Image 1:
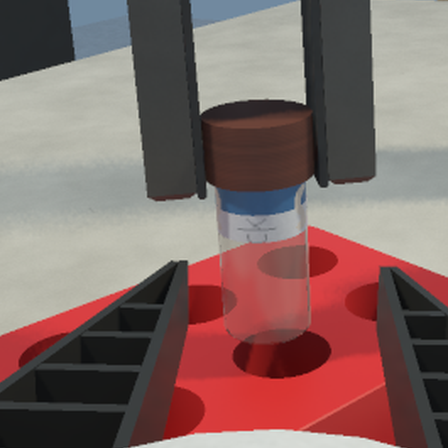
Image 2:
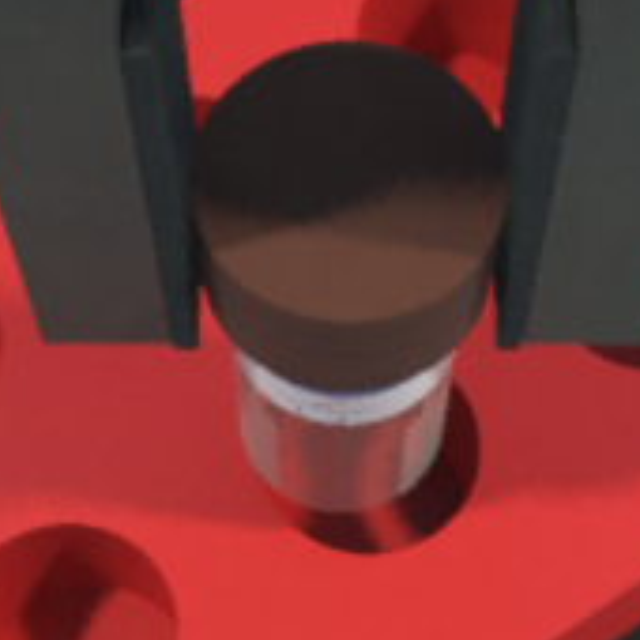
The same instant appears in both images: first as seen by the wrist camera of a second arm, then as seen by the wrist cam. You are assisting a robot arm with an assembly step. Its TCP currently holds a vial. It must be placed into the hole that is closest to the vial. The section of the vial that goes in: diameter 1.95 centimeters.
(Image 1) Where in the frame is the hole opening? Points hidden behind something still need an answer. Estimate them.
[281, 352]
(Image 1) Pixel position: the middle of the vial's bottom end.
[267, 325]
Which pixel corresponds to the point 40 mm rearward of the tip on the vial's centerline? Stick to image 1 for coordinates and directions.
[258, 155]
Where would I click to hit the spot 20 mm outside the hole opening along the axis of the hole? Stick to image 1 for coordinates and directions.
[276, 271]
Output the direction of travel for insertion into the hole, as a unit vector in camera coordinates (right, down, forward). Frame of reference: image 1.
[0.05, 0.95, 0.30]
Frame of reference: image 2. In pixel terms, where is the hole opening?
[368, 445]
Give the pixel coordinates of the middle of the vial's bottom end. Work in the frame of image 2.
[341, 418]
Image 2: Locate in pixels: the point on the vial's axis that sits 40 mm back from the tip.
[347, 232]
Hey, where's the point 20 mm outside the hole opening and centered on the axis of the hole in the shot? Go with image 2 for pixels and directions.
[371, 369]
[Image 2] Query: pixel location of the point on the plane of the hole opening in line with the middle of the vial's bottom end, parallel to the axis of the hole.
[341, 443]
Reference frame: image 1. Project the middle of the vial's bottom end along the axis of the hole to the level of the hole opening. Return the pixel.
[269, 353]
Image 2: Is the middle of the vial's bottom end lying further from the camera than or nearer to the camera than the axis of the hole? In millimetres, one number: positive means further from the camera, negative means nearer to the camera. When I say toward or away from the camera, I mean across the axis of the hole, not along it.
0
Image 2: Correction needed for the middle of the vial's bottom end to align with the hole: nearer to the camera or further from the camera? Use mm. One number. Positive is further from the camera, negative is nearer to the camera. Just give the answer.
0
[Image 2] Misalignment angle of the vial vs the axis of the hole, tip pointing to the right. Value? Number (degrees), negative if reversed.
-0.7
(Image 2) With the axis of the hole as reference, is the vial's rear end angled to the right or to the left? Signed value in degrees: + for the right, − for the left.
0.7
